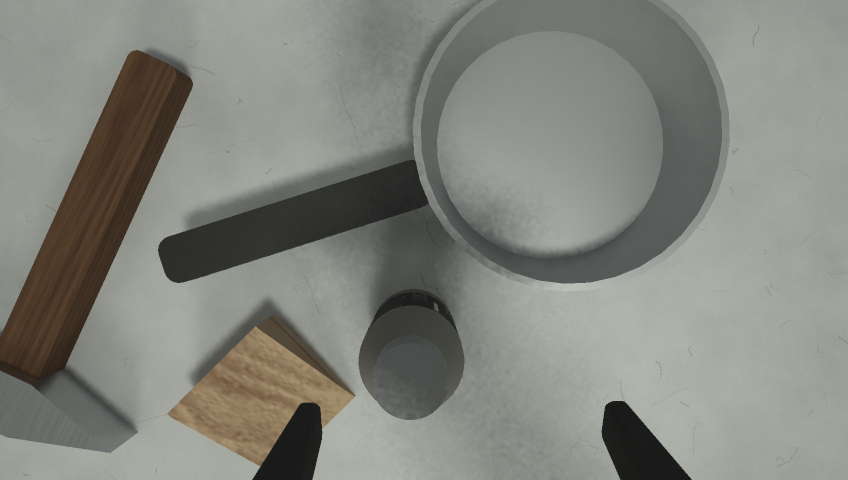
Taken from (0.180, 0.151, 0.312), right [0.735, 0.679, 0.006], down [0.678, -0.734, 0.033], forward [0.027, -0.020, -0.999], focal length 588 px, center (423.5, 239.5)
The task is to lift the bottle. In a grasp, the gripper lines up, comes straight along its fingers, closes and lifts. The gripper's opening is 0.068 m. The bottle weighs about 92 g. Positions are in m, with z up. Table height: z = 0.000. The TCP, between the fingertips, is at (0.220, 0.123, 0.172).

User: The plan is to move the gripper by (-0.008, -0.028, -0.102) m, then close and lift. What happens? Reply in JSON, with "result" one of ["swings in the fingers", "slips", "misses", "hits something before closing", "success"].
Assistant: {"result": "success"}
